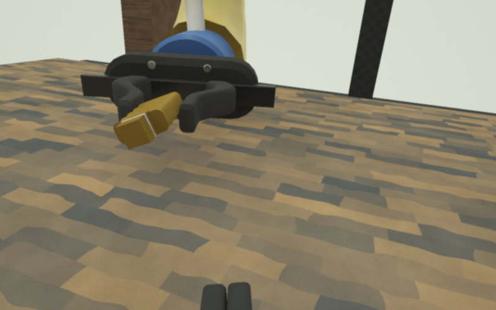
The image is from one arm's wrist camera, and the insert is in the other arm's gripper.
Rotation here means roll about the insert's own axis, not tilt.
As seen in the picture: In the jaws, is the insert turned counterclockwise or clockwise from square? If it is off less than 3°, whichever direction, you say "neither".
Counterclockwise
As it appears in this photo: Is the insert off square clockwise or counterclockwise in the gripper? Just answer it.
Counterclockwise
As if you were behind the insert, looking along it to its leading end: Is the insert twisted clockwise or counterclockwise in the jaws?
Clockwise
